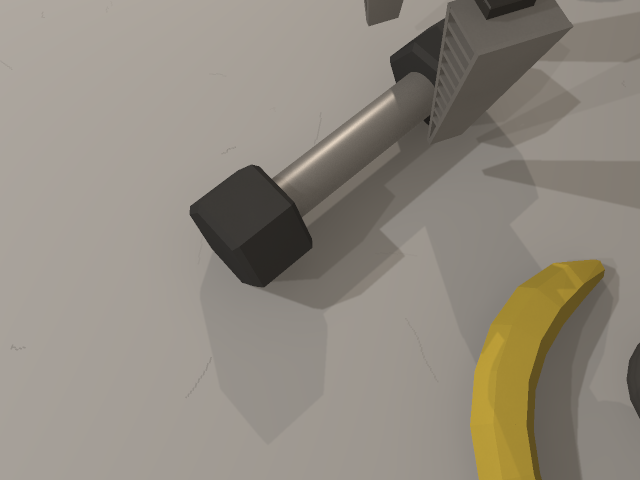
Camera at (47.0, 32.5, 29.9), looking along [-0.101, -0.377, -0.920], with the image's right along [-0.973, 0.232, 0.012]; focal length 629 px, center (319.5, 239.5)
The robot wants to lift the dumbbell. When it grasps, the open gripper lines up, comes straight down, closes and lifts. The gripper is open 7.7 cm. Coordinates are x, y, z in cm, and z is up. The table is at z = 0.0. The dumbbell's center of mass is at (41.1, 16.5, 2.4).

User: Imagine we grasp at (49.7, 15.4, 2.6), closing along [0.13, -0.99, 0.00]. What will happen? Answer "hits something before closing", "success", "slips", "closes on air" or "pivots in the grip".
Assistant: hits something before closing
